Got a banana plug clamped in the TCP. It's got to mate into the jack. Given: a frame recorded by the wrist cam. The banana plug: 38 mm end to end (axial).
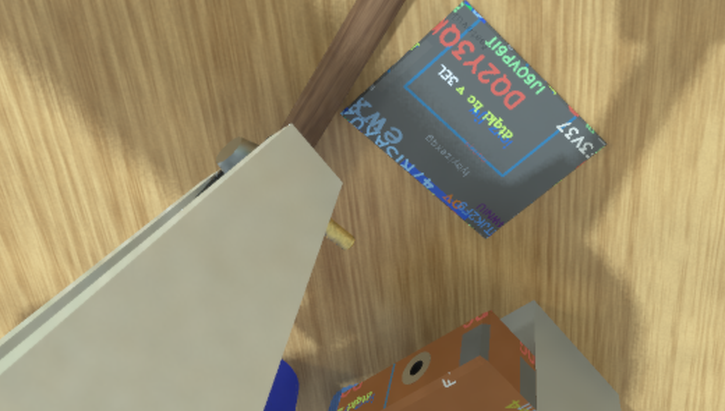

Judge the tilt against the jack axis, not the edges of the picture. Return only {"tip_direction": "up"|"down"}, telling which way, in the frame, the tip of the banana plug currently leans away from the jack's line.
{"tip_direction": "up"}
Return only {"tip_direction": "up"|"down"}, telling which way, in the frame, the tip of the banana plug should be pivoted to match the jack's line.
{"tip_direction": "down"}
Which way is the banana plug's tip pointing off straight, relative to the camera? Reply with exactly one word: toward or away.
away
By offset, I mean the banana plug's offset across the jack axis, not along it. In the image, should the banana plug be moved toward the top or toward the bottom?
Bottom
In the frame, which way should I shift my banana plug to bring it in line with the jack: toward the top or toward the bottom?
bottom
